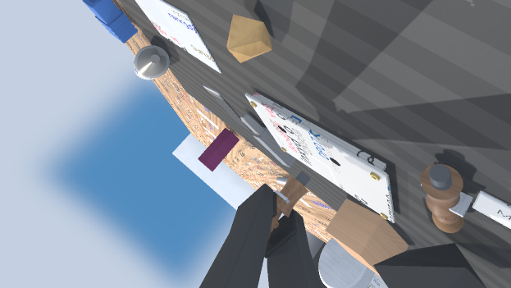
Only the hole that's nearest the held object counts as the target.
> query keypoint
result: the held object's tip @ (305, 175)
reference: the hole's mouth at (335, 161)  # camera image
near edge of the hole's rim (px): (336, 160)
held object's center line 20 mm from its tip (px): (280, 207)
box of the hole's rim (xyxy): [329, 157, 340, 166]
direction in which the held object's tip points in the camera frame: [0.66, -0.69, 0.31]
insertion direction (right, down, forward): [0.63, -0.72, 0.30]
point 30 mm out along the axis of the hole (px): (300, 210)
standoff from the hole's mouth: 15.4 mm
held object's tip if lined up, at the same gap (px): (317, 185)
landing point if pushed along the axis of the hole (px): (323, 151)
